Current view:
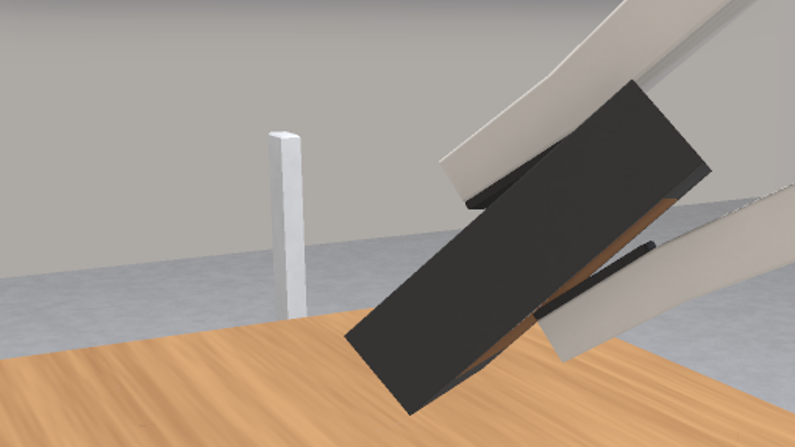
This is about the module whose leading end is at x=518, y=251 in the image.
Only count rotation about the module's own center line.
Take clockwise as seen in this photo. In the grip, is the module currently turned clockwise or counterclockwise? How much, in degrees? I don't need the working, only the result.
9° counterclockwise
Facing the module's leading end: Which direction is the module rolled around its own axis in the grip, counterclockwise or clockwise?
Counterclockwise
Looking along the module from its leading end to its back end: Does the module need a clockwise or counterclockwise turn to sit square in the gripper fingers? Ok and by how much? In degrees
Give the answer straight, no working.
9° clockwise
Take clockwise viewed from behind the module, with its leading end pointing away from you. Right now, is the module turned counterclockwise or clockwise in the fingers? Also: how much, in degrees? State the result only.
9° clockwise
